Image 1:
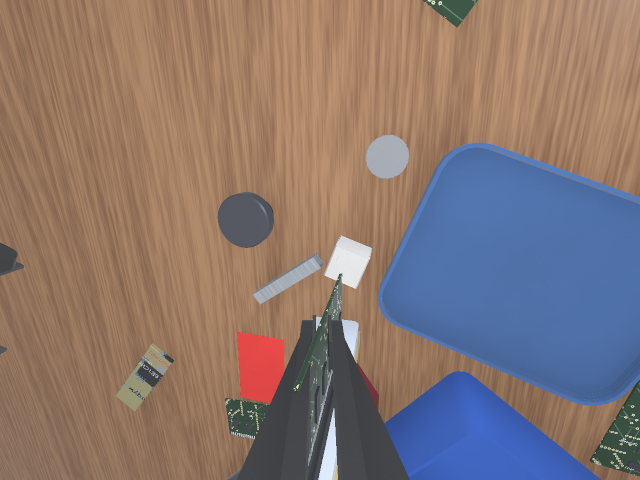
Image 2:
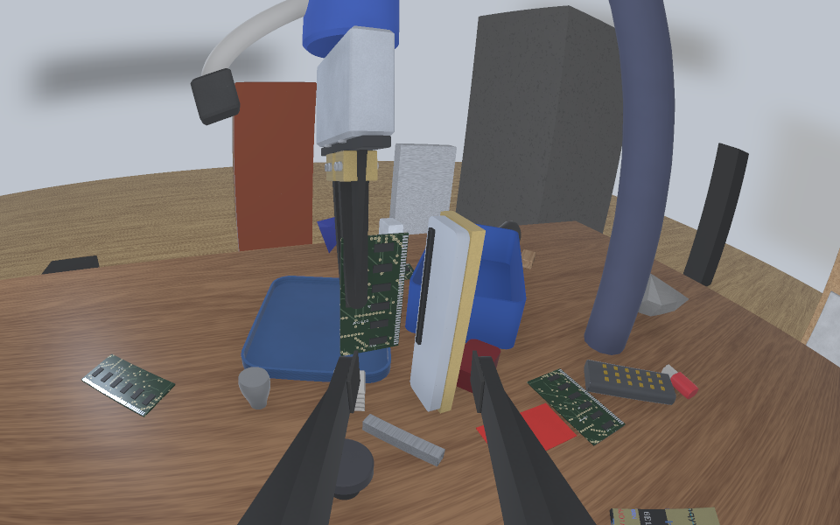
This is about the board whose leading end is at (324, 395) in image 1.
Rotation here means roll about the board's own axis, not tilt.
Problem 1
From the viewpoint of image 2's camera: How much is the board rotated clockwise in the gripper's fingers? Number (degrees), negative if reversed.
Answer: 12.5
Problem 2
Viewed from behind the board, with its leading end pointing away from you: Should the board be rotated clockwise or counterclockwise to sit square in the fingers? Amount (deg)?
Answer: Counterclockwise, 12.5 degrees
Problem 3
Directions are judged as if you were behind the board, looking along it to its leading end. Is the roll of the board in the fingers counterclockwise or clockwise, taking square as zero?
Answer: Clockwise
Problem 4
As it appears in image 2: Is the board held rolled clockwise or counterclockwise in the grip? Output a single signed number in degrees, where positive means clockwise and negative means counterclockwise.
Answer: 12.5
